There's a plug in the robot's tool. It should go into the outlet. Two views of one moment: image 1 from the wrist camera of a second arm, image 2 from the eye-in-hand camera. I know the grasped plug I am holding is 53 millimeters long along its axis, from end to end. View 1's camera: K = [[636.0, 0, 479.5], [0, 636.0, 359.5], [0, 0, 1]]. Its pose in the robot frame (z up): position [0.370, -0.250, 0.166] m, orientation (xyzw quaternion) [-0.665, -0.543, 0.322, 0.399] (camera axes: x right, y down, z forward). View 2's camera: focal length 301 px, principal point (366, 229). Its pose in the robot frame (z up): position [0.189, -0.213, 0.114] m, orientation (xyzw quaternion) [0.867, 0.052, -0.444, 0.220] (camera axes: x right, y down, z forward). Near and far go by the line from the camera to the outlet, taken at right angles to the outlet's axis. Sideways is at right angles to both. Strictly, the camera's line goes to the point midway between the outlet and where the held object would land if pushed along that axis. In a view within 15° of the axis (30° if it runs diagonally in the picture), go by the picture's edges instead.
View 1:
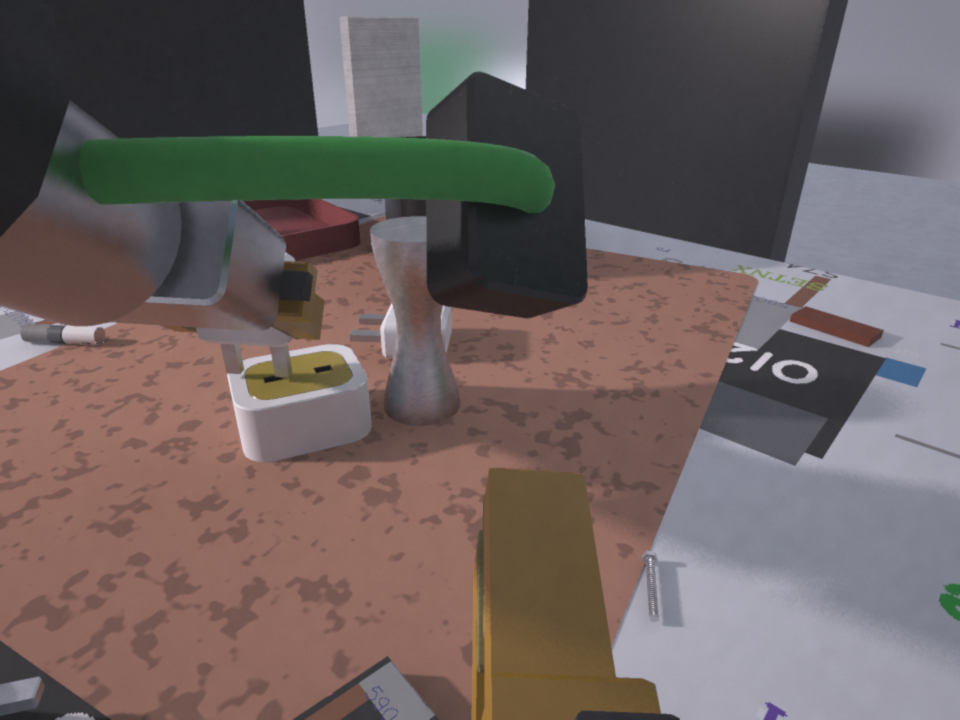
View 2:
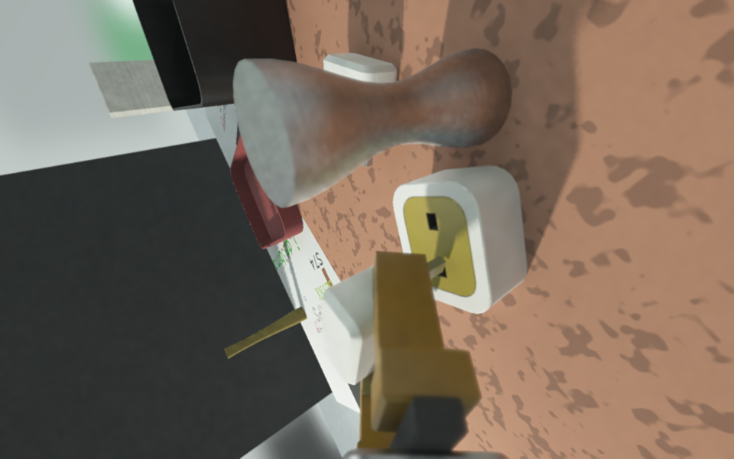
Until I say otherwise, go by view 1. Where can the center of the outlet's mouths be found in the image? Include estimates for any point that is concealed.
(298, 373)
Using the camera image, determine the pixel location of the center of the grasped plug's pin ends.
(259, 374)
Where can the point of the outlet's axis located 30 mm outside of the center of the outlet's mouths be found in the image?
(289, 311)
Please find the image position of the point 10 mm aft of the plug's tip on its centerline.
(256, 353)
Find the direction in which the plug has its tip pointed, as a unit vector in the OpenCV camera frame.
[0.00, 0.88, 0.47]
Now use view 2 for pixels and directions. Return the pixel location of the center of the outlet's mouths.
(436, 245)
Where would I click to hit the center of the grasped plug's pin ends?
(435, 280)
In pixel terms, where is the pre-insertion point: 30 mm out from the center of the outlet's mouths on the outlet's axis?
(383, 274)
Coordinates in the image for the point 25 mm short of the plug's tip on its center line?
(393, 306)
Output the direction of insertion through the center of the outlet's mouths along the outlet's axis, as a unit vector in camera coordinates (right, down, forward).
[0.79, -0.34, 0.51]
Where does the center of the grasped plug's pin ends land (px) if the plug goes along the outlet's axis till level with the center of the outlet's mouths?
(439, 278)
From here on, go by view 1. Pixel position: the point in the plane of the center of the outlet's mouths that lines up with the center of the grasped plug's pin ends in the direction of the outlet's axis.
(260, 378)
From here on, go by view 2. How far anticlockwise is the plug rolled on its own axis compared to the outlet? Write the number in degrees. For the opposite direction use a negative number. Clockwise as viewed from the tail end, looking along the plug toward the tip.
-31.1
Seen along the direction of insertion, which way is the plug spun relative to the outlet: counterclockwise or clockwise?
It's spun clockwise.
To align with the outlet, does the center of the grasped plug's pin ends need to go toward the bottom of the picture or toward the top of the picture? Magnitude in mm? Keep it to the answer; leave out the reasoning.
12.5 mm up
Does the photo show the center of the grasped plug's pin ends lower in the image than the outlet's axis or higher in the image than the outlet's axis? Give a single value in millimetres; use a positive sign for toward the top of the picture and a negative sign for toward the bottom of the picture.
-12.5
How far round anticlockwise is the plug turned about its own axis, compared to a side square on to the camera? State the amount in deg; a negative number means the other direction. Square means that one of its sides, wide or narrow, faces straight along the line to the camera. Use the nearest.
24.3
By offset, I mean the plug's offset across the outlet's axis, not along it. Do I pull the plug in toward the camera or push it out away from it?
Pull it in toward the camera, 10.2 mm.
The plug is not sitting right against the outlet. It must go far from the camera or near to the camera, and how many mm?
Near to the camera, by 10.2 mm.
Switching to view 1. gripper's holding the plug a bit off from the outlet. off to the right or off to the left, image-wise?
to the left
